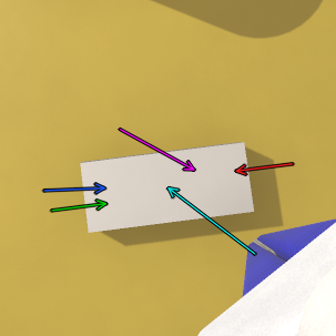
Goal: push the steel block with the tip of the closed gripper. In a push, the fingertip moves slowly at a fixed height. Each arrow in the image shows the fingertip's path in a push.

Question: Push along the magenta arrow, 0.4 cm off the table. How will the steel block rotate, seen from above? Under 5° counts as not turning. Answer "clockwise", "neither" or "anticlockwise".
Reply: clockwise
